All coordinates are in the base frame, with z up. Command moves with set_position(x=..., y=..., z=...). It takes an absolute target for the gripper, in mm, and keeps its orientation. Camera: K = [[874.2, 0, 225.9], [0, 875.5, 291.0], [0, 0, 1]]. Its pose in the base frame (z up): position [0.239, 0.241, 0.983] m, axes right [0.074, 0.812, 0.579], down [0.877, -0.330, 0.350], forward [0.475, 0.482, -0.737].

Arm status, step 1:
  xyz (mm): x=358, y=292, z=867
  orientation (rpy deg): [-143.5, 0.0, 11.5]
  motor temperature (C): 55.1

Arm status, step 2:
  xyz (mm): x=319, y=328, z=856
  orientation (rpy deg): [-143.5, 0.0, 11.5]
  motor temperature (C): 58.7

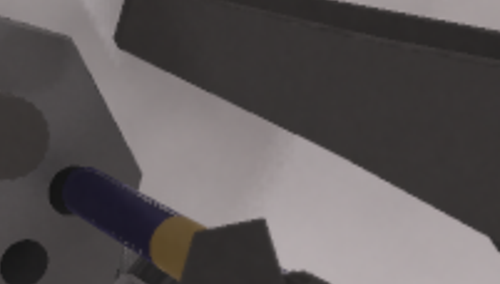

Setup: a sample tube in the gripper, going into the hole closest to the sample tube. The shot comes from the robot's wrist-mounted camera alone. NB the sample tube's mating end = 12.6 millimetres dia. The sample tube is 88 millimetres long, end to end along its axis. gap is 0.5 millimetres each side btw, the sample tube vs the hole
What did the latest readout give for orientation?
[-143.5, 0.0, 11.5]

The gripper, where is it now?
x=319, y=328, z=856

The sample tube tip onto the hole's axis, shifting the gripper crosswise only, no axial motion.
set_position(x=322, y=329, z=856)

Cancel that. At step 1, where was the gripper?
x=358, y=292, z=867
